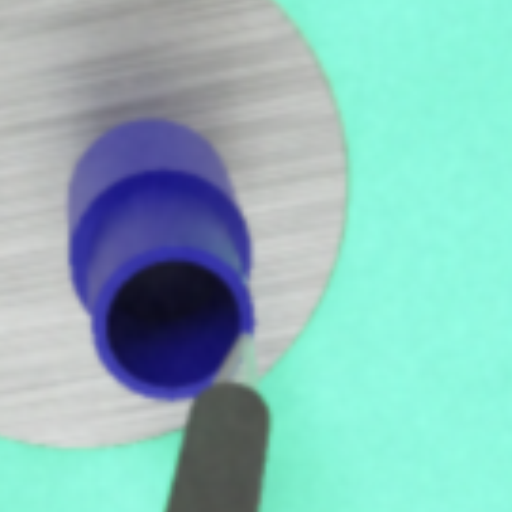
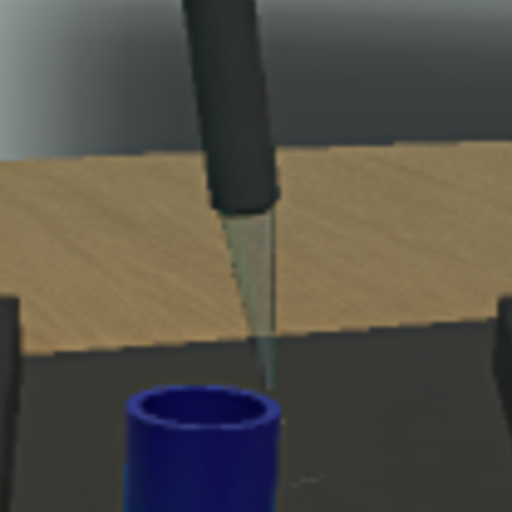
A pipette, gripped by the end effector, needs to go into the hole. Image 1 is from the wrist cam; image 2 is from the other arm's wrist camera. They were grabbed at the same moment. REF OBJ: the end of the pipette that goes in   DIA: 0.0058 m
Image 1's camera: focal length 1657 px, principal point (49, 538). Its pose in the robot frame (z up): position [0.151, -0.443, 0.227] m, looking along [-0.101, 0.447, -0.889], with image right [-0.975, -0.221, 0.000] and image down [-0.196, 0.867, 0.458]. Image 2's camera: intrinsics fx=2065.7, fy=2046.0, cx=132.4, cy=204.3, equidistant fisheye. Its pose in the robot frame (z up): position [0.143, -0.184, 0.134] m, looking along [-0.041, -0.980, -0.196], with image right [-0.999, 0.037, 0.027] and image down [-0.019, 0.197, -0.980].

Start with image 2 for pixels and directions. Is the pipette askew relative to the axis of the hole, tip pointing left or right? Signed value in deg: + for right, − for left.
9.3

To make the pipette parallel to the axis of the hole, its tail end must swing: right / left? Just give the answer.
Right

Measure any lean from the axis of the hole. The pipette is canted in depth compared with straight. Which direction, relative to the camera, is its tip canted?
Away from the camera

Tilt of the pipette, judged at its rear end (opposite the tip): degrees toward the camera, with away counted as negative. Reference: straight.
3.2°

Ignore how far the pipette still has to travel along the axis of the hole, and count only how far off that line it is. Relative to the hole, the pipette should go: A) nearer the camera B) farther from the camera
A
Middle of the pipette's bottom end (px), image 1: (245, 338)
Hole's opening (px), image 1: (173, 325)
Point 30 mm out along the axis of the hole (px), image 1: (197, 449)
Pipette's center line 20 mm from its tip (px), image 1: (230, 417)
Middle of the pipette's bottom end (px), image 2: (269, 389)
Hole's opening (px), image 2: (203, 406)
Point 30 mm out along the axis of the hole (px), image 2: (213, 126)
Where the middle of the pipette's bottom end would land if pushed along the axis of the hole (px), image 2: (269, 405)
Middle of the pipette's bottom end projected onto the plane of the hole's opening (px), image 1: (243, 332)

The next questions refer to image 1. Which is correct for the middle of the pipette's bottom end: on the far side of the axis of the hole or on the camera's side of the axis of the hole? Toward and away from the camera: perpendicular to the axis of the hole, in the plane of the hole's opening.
Far side
